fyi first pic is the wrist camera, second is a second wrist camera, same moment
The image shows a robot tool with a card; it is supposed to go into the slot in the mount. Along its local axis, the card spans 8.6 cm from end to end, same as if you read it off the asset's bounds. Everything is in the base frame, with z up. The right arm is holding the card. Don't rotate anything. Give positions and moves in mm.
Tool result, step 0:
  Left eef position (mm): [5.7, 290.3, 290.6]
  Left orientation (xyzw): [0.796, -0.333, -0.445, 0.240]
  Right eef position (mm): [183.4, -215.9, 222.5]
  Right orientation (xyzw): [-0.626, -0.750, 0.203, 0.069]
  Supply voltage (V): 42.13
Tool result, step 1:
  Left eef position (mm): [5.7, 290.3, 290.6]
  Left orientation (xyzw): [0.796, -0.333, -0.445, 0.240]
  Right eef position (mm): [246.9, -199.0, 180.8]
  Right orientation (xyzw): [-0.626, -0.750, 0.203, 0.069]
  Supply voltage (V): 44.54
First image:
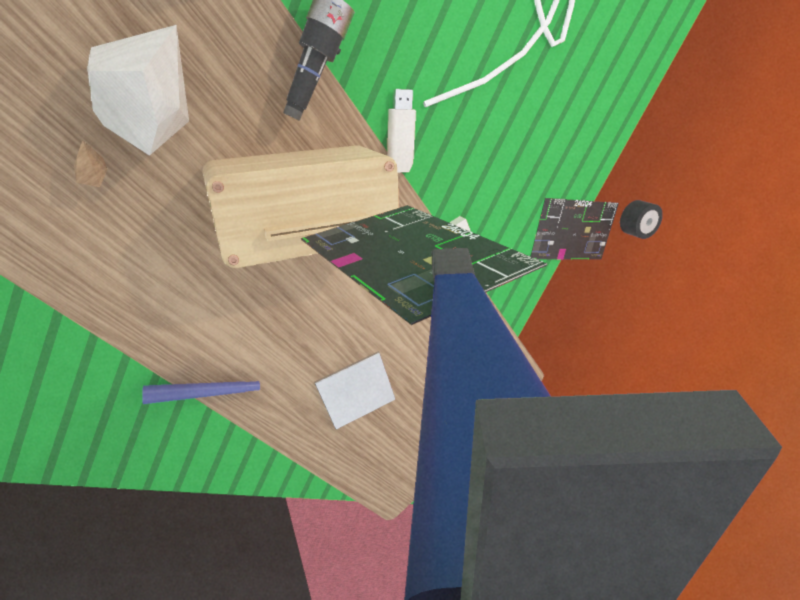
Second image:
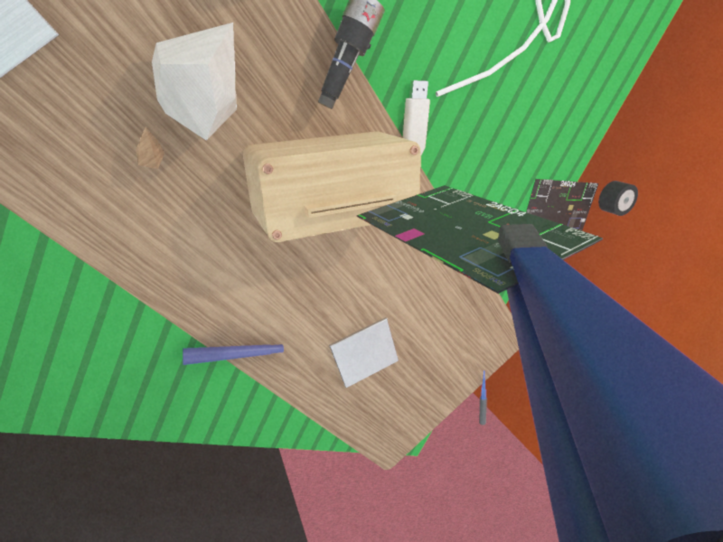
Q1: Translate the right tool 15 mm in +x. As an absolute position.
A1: [261.9, -199.0, 180.8]

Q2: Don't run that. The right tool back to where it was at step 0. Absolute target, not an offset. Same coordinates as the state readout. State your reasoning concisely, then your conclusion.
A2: Now at [246.9, -199.0, 180.8]
Move by [-63.5, -16.9, 41.7]
x: 246.9 - 63.5 = 183.4
y: -199.0 - 16.9 = -215.9
z: 180.8 + 41.7 = 222.5
=> [183.4, -215.9, 222.5]
